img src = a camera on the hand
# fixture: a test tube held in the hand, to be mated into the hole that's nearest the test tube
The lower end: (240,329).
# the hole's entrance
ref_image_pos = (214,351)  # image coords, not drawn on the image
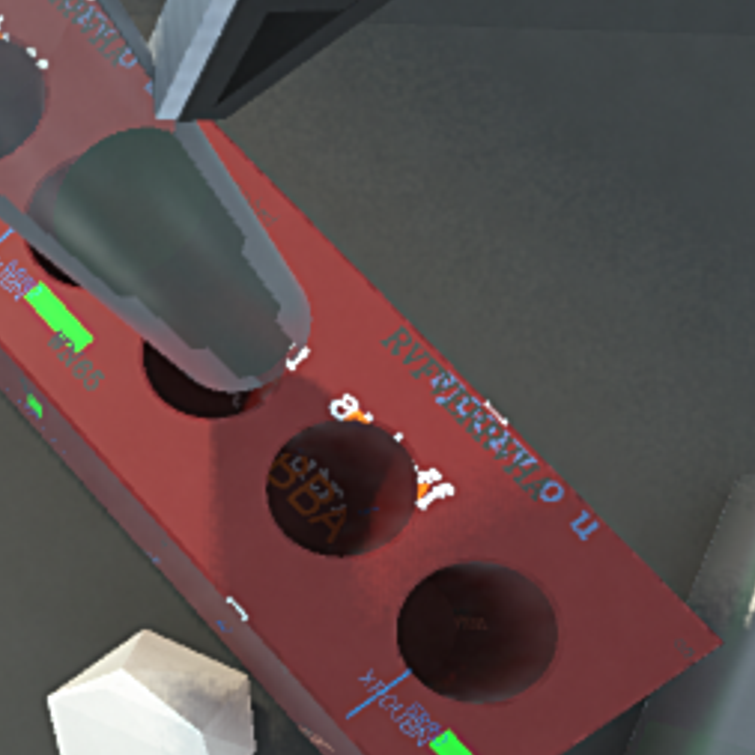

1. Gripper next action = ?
Tilt the test tube's top 20° to the right and 2° toward the bottom of the picture, pivoting on its lower end. Move the test tube 2.1 mm toward the top of the picture. Then push it straight in.
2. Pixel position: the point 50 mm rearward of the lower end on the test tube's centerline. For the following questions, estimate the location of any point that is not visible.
(154,232)
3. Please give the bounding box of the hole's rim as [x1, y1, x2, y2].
[143, 284, 288, 418]
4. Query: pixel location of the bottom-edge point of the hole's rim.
(215,418)
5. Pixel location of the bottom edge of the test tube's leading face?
(240,386)
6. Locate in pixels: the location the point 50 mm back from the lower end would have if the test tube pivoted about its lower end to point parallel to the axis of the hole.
(315,231)
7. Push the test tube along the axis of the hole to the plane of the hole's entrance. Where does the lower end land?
(214,363)
